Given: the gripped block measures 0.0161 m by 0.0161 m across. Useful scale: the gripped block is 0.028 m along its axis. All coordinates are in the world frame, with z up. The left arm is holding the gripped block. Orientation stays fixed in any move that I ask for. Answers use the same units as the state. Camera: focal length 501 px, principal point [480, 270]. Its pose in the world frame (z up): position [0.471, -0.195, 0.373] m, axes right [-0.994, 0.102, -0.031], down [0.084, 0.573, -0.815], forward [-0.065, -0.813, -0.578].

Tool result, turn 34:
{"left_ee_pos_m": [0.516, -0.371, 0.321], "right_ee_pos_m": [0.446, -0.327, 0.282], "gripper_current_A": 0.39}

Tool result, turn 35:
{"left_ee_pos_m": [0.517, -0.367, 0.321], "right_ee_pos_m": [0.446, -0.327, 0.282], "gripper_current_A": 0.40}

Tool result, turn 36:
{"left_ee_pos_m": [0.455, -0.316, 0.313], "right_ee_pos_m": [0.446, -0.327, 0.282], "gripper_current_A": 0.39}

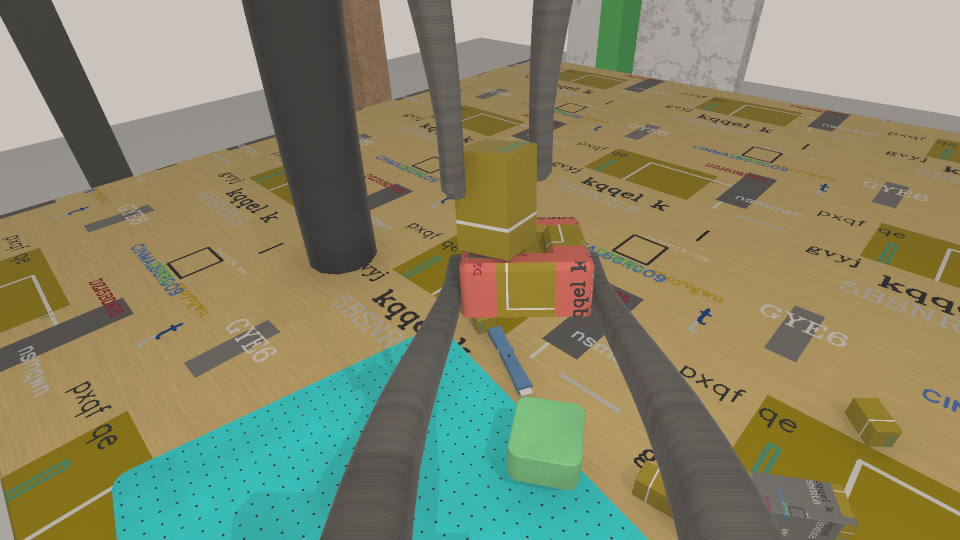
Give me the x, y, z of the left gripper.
[0.455, -0.316, 0.313]

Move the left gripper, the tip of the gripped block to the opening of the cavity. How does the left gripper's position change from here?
[-0.006, -0.005, -0.001]
